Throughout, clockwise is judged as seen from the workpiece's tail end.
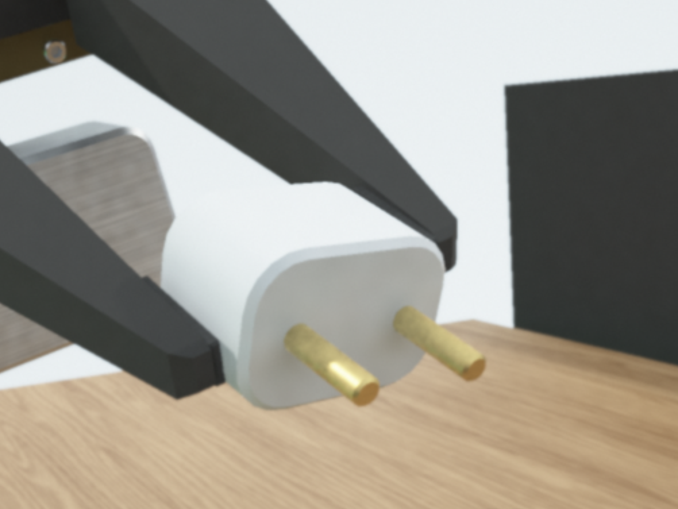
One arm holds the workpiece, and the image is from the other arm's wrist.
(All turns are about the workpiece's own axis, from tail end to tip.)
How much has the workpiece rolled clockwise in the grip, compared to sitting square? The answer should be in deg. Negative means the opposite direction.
-16
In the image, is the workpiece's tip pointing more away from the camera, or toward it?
toward
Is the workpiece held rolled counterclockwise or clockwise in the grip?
counterclockwise
